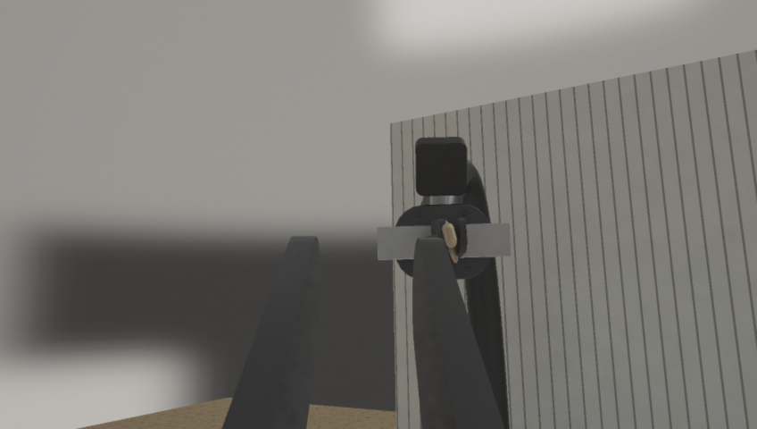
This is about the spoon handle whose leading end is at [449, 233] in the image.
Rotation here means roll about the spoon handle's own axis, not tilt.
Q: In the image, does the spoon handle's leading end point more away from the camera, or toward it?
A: toward
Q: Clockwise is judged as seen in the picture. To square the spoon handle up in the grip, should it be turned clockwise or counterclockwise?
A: clockwise
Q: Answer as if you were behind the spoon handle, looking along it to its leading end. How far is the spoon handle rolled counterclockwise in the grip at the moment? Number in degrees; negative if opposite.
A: -12.0
